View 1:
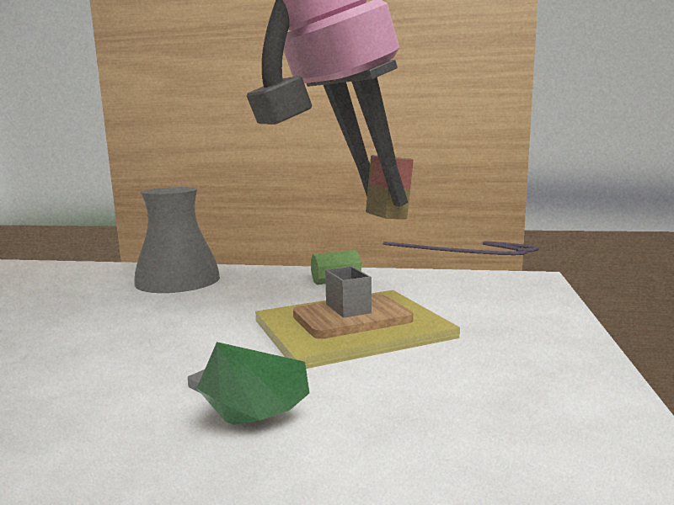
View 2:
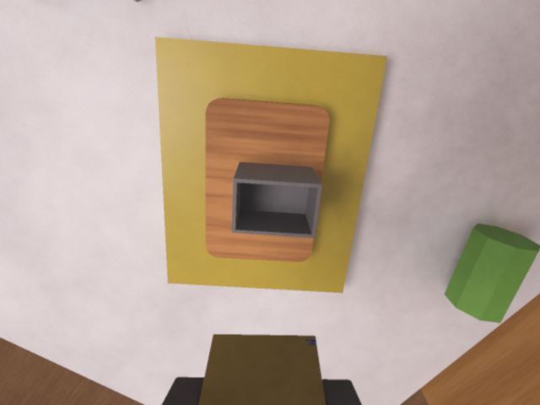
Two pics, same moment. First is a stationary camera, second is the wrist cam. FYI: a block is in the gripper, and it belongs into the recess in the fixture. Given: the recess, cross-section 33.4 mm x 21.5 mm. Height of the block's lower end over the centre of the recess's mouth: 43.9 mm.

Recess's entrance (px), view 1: (347, 273)
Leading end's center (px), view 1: (385, 216)
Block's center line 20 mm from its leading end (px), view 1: (388, 191)
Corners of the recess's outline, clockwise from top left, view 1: (327, 269), (351, 266), (368, 276), (343, 280)
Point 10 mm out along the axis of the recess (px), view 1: (347, 261)
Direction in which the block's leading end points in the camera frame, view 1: [-0.08, 0.98, 0.20]
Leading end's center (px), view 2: (264, 354)
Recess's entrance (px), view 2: (275, 209)
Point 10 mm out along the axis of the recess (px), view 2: (276, 218)
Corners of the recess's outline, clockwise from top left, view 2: (236, 182), (318, 187), (311, 234), (235, 229)
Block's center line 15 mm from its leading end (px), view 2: (262, 401)
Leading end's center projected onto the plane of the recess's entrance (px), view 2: (265, 276)
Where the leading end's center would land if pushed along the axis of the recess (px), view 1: (386, 268)
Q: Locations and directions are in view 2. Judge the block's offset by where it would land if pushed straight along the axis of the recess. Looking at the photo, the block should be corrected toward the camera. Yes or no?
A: Yes
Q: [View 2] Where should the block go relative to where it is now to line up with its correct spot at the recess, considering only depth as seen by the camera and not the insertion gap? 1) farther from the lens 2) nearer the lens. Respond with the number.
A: 2
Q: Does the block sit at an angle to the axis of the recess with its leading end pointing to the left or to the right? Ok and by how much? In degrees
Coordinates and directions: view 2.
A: Right, 1°
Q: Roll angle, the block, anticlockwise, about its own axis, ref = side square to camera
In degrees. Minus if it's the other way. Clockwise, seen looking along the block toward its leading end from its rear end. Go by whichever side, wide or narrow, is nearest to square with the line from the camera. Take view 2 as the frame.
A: 1
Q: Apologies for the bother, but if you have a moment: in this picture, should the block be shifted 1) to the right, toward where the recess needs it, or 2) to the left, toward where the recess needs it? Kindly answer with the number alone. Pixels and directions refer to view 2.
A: 1
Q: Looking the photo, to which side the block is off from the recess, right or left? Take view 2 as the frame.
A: Left
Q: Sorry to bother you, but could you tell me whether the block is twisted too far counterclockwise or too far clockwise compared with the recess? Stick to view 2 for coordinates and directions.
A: Counterclockwise
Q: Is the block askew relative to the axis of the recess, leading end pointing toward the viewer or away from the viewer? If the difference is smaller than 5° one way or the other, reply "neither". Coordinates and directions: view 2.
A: Toward
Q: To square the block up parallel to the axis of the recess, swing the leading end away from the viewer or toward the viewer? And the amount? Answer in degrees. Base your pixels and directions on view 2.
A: Away, 6°
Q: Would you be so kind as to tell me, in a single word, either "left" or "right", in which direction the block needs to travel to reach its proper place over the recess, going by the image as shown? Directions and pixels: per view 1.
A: left
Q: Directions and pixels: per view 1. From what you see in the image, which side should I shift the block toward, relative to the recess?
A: The left
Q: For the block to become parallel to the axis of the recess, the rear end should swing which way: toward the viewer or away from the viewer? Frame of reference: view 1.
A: Toward
